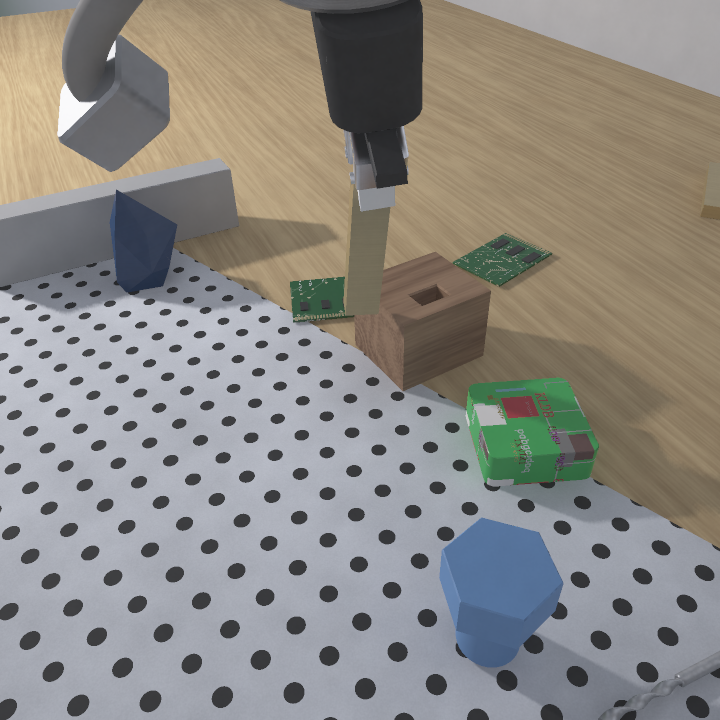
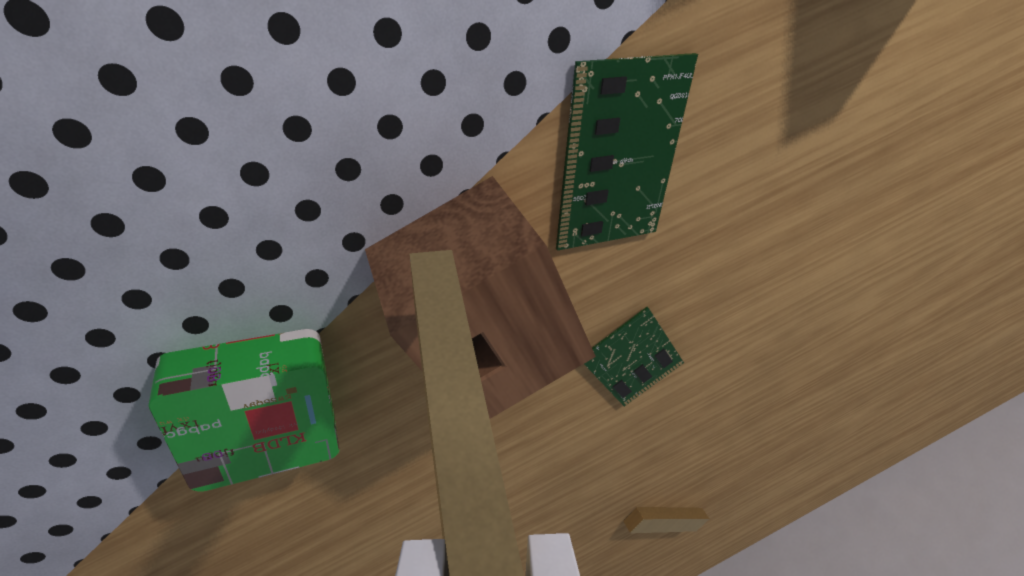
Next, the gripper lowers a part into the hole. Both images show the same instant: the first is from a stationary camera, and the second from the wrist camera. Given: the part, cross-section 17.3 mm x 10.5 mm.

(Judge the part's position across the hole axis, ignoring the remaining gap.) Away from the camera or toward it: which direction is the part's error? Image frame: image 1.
Toward the camera.

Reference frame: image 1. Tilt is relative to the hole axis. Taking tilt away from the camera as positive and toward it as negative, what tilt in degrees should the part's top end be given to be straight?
+8°

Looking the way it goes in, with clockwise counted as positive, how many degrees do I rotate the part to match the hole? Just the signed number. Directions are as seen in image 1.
-24

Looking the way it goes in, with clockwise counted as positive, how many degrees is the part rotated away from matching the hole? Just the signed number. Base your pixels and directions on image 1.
+24

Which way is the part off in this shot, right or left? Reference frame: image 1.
It's off to the left.

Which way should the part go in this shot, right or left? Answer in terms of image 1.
It should go right.

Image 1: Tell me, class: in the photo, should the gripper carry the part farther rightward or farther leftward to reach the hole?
It should carry it farther rightward.

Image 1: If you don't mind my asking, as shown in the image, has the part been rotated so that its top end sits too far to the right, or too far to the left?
Its top end sits 5° too far to the right.

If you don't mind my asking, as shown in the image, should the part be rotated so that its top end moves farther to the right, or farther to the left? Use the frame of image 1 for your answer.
Its top end should move 5° farther to the left.

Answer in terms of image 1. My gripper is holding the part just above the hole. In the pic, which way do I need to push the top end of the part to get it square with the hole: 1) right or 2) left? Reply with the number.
2
